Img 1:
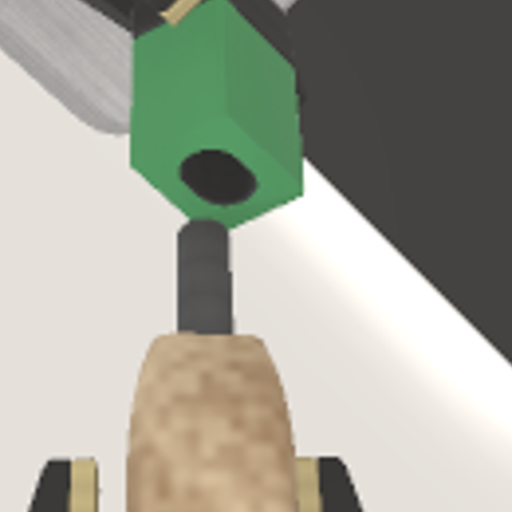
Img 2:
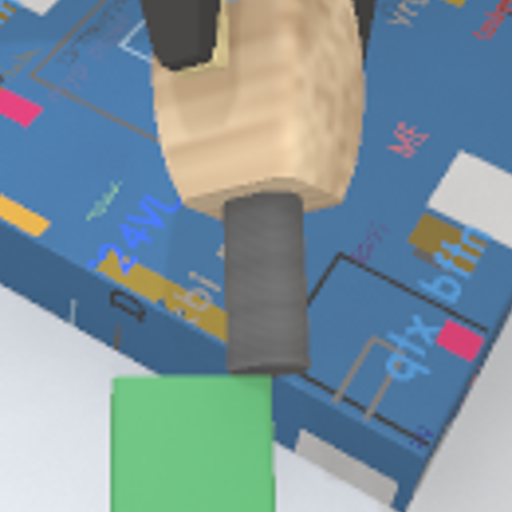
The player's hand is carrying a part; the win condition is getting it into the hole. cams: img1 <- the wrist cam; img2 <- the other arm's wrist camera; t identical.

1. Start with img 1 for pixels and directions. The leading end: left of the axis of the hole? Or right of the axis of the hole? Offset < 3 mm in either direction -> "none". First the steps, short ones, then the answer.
Leading end at (203, 241), hole at (218, 178)
Gap along the axis ≈ 0.2 mm
Pushed straight in, it lands at (203, 240)
Its miss has a component of 17.2 px left
Scale that way ≈ 10.71 px/mm
Offset = 17.2 / 10.71 = 1.6 mm
So: none
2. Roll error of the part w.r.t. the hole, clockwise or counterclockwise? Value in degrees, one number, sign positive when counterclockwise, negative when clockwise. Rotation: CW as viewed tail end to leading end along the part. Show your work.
Across its leading end, its midline runs from (176, 241) to (229, 242)
Matched to the hole, that would run from (181, 251) to (224, 231)
So it's rolled about 37° clockwise
So: -37
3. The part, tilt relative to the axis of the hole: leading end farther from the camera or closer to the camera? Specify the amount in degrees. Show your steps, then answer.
Leading end at (203, 241)
20 mm back along its center line: (208, 431)
If it were straight, that would be at (208, 431)
The difference has a component of 0.0 px farther from the camera
At about 6.7 px/mm, that's 0.0 / 6.7 = 0.0 mm
Its tail end leans asin(0.0 / 20) = 0° that way
So: 0°
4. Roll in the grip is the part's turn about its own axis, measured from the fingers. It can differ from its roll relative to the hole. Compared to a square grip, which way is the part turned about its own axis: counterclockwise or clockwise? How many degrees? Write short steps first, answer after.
Across its leading end, its midline runs from (176, 241) to (229, 242)
Square in the fingers, that would run from (176, 242) to (229, 241)
So it's rolled about 2° clockwise
So: clockwise, 2°
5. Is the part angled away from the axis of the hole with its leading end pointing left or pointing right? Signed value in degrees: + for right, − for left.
0
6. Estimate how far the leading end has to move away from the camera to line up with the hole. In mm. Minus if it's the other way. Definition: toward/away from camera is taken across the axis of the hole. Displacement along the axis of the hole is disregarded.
-8.9
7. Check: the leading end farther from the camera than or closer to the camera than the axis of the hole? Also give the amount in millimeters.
farther, 8.9 mm
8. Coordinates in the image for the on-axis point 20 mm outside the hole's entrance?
(225, 367)
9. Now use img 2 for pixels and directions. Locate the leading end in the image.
(268, 371)
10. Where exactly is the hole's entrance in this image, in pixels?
(191, 389)
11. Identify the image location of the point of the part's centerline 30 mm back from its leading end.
(256, 38)
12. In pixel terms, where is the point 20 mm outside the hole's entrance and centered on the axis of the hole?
(188, 167)
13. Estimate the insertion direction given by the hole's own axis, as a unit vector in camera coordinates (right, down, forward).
[0.01, 0.89, -0.46]
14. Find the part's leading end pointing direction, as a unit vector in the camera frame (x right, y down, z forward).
[0.01, 0.89, -0.46]
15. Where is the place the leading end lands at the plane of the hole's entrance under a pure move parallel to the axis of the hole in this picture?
(268, 373)
